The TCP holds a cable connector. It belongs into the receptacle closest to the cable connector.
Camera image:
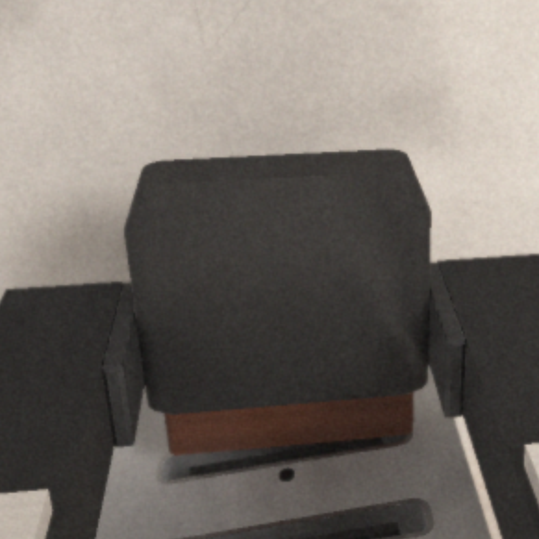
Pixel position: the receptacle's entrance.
(285, 449)

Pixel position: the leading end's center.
(292, 435)

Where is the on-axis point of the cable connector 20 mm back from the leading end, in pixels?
(285, 300)

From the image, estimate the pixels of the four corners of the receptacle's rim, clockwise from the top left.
(164, 457), (403, 418), (408, 440), (160, 482)

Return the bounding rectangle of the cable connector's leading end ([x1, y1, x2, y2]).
[168, 413, 414, 457]

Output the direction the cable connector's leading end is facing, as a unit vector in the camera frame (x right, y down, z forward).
[0.00, 0.91, 0.42]

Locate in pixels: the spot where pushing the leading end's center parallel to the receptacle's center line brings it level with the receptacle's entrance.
(294, 444)

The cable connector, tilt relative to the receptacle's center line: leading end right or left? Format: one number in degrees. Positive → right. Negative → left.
-5

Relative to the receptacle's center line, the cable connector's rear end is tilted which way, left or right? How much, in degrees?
5 degrees right

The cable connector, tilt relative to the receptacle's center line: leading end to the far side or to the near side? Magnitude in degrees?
2 degrees to the far side

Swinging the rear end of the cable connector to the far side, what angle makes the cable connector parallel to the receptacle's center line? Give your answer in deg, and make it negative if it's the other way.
2

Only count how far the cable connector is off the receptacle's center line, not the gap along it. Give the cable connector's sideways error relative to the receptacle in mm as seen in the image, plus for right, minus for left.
+1.2 mm

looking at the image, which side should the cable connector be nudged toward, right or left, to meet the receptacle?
left

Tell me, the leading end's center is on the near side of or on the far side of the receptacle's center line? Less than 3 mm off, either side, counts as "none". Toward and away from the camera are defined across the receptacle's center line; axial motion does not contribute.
none

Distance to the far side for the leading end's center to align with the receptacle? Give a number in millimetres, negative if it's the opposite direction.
-0.4

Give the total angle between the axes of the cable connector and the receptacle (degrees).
5
